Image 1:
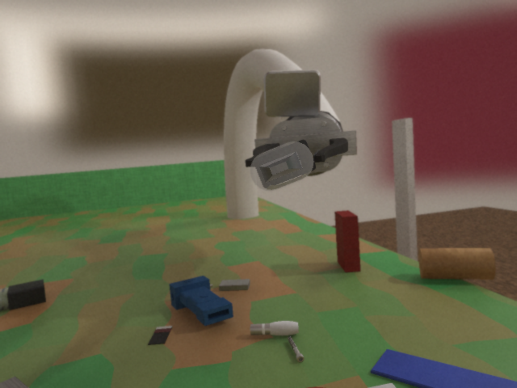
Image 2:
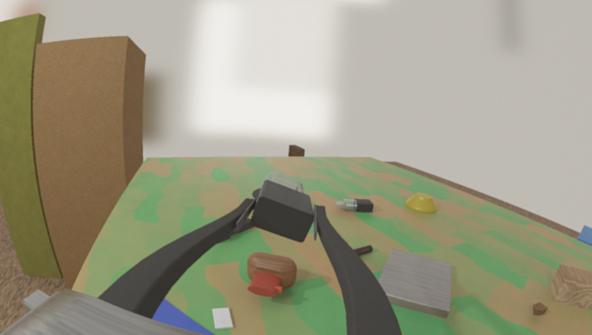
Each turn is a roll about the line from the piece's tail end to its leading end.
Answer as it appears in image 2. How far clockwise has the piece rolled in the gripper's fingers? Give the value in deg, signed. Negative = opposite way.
18
